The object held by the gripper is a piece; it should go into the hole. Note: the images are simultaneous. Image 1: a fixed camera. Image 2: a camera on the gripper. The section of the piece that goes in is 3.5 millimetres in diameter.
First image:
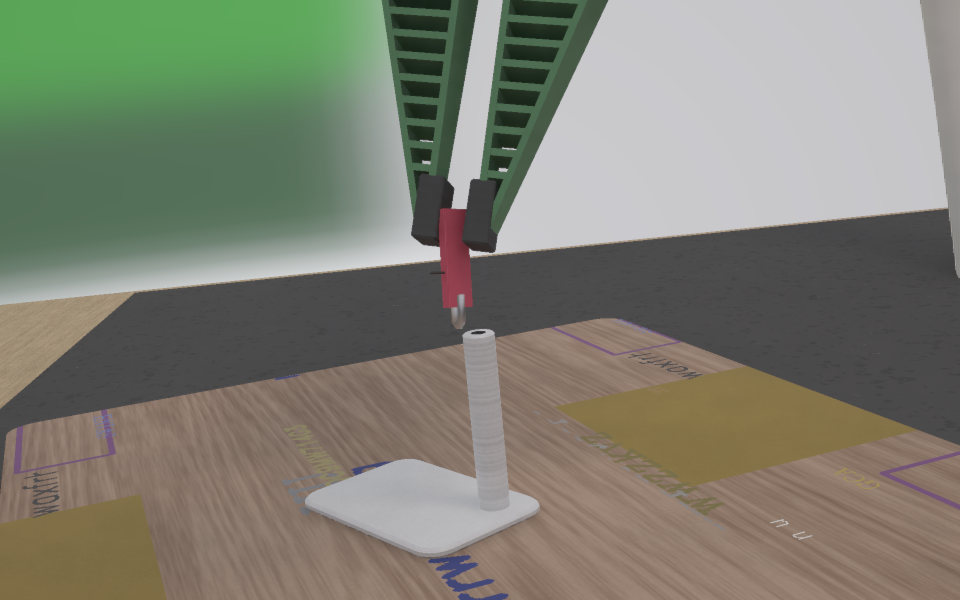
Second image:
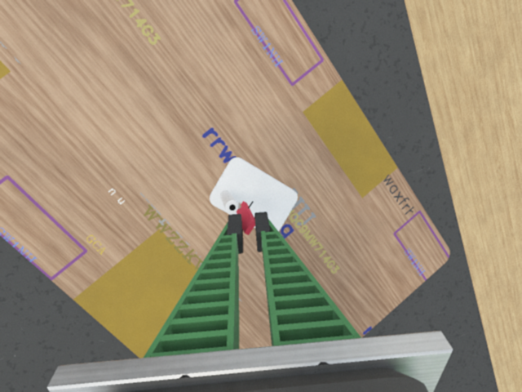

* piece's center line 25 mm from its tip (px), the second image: (248, 224)
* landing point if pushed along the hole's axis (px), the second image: (239, 202)
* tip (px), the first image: (459, 328)
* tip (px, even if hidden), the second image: (239, 203)

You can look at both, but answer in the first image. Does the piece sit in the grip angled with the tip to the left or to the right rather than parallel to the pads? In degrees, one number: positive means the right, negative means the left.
10
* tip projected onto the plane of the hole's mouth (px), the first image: (459, 335)

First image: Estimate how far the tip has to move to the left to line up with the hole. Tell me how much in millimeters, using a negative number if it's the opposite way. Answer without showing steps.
-4.5

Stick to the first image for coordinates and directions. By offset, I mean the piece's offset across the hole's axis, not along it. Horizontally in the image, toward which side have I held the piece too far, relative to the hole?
The left.

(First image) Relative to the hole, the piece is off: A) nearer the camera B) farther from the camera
A

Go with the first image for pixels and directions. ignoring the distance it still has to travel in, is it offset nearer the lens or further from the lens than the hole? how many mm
nearer the lens, 1.0 mm
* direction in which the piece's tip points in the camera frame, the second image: [-0.24, -0.37, 0.90]
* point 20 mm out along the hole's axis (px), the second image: (236, 215)
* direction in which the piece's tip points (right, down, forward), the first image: [0.06, 1.00, -0.03]

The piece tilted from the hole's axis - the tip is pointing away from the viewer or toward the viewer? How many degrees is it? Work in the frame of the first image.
toward, 13°

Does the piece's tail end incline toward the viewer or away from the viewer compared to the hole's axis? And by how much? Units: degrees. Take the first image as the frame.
away, 13°
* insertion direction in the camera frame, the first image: [0.09, 0.98, 0.20]
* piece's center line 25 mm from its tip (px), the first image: (453, 226)
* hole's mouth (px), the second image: (232, 207)

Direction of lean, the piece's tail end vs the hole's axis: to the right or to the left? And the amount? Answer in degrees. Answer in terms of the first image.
right, 2°

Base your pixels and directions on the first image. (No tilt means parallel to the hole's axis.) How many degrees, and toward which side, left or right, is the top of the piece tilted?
2 degrees, right
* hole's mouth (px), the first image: (478, 332)

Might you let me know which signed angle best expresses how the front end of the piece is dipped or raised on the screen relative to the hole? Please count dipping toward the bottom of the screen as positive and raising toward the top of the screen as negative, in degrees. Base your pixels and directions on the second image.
-13°

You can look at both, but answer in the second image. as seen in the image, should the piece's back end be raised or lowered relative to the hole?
it should be raised.
